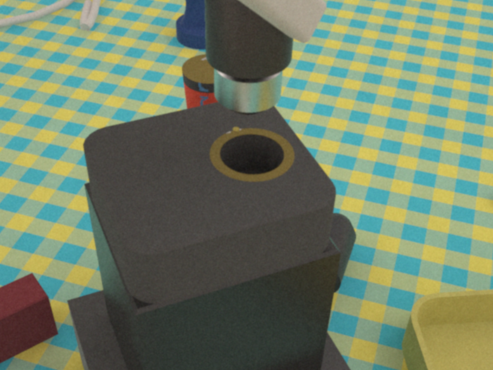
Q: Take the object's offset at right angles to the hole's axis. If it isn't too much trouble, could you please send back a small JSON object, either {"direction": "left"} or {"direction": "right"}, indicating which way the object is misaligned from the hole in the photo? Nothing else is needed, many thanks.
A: {"direction": "left"}
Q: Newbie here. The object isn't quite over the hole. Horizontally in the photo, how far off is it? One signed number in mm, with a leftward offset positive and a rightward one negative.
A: +1.8 mm
